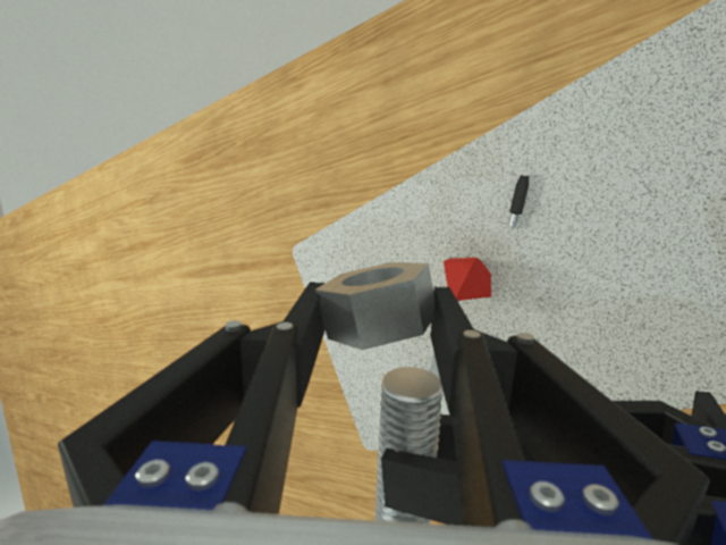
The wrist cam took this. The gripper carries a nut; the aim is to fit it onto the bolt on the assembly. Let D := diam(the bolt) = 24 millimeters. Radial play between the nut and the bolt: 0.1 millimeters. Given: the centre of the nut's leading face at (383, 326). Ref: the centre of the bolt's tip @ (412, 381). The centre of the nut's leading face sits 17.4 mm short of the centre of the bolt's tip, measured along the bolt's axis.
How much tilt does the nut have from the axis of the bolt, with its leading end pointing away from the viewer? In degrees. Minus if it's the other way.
-4
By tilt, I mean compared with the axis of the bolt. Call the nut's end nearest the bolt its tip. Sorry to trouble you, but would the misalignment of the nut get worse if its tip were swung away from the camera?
No
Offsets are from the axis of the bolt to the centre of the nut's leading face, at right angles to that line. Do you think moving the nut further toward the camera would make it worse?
No
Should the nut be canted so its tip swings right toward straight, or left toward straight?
Left
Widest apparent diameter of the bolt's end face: 58 px
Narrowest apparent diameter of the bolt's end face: 31 px
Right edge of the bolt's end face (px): (441, 383)
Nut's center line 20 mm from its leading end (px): (372, 277)
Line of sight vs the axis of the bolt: 58°
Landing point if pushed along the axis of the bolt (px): (381, 365)
